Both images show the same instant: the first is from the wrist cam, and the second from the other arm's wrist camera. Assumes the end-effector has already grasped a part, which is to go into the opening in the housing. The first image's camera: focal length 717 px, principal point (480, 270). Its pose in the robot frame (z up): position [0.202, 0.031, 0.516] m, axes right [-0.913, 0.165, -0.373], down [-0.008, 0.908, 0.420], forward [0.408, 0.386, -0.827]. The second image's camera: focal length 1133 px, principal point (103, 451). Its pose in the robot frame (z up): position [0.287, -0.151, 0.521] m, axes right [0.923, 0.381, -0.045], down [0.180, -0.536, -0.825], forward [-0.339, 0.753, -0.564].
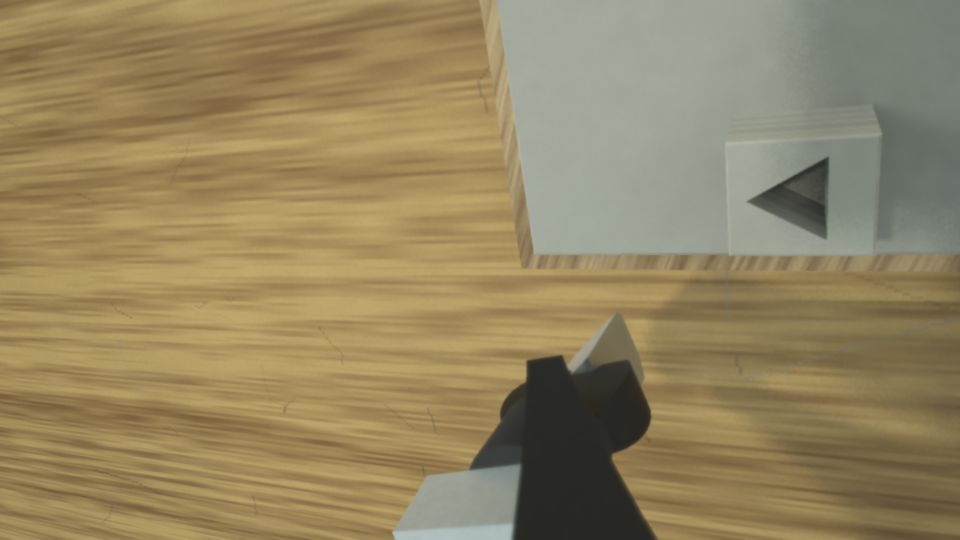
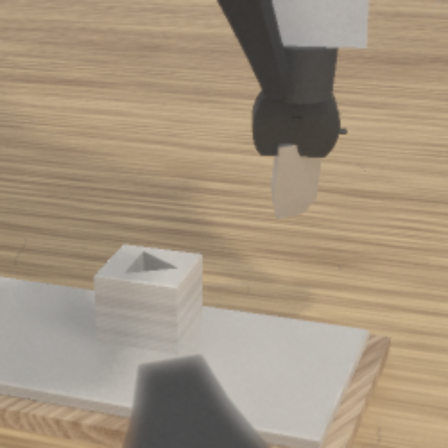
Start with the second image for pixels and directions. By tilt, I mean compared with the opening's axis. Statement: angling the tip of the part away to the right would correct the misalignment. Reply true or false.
true
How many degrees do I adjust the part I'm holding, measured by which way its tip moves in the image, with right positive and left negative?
3°
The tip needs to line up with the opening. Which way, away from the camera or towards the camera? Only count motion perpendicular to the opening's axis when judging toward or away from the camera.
Towards
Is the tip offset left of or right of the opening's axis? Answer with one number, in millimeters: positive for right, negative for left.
+30.6
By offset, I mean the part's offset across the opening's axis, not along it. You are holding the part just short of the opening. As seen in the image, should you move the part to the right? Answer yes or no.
No
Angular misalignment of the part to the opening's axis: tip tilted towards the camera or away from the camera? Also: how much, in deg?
Away, 2°
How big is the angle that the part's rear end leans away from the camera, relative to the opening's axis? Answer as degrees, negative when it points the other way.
-2
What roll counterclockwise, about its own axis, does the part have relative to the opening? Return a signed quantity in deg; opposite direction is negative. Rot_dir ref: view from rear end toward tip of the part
+18
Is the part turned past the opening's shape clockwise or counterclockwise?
counterclockwise
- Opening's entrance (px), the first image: (799, 200)
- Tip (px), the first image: (618, 337)
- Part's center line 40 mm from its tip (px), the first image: (519, 505)
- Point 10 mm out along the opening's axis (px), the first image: (799, 226)
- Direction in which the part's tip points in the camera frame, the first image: [0.43, -0.40, 0.81]
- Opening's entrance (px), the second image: (148, 264)
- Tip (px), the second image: (285, 212)
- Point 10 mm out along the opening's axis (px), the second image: (147, 222)
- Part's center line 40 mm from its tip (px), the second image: (304, 32)
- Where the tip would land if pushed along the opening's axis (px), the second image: (283, 243)
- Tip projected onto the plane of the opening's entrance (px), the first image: (627, 314)
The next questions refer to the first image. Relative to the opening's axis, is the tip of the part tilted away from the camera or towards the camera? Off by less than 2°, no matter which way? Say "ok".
ok
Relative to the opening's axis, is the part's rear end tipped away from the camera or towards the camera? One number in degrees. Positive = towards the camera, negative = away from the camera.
0
